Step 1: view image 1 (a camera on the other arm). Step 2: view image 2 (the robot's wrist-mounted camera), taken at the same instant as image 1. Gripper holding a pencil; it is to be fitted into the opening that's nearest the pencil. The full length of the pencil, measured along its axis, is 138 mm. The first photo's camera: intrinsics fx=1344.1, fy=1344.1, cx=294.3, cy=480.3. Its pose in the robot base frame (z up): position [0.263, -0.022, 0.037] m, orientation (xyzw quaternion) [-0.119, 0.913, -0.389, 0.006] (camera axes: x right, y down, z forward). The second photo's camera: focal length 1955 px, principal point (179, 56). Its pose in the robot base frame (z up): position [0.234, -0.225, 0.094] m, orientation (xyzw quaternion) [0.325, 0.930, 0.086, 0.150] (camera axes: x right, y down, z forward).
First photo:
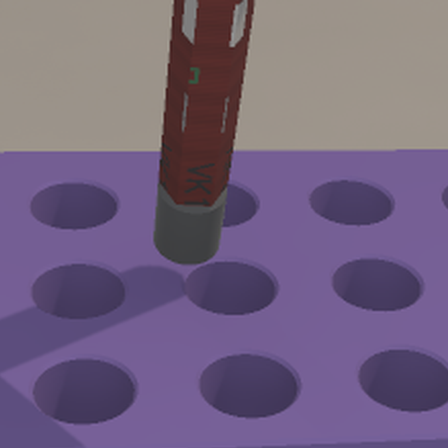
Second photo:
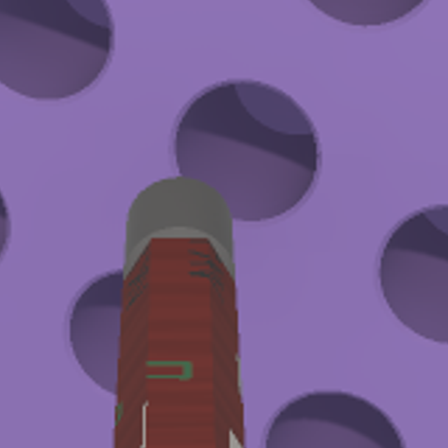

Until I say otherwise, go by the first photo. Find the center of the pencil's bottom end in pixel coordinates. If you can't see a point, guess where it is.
(186, 243)
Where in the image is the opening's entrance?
(230, 285)
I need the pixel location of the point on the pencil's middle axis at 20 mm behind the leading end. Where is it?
(196, 154)
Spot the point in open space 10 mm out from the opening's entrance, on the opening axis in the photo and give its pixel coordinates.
(233, 234)
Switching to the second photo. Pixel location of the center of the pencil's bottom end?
(179, 221)
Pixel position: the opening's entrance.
(244, 154)
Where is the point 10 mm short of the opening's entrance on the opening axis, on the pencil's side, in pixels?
(225, 185)
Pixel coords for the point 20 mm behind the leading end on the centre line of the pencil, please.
(179, 312)
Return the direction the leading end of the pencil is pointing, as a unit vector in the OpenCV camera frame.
[0.00, -0.34, 0.94]
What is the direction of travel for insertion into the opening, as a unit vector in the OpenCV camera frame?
[0.22, -0.26, 0.94]
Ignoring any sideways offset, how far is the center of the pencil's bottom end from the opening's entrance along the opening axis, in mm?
7 mm
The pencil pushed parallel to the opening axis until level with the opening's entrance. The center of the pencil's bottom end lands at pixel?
(193, 199)
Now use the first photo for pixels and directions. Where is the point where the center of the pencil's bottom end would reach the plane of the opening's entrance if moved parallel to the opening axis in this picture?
(185, 278)
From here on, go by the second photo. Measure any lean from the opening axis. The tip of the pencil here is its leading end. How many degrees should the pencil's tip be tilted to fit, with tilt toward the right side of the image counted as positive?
13°
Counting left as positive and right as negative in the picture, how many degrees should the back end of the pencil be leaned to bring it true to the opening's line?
13°
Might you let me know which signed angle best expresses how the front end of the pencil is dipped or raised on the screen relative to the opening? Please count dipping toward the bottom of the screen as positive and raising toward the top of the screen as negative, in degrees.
-5°
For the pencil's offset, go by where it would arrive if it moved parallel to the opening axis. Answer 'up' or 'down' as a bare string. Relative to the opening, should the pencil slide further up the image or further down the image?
up
